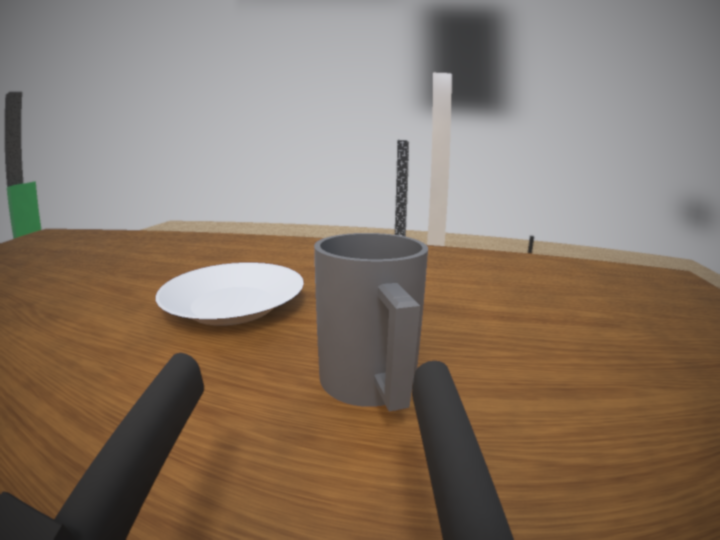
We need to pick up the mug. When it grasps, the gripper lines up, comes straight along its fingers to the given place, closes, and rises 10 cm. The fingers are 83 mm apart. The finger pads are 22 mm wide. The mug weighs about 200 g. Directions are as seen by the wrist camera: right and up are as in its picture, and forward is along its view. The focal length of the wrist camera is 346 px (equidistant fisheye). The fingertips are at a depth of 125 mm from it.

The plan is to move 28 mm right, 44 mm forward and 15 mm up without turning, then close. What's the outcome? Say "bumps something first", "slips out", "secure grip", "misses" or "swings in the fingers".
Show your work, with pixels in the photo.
Open fingertips: [289, 325] and [454, 325]
Their height above the table: 68 mm
Way in: clear.
The fingers overlap it by 9 mm from their tips.
Width at the pads: 11 mm
Once gripped, the pads press on it head-on.
Weight: about 200 g
Center of mass: [372, 328]
The pads can hold that.
Answer: secure grip

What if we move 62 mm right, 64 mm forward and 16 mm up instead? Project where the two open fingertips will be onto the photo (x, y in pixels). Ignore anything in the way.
[358, 319] and [500, 317]

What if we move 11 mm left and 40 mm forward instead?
[216, 352] and [378, 358]

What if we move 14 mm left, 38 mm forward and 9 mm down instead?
[211, 370] and [372, 377]
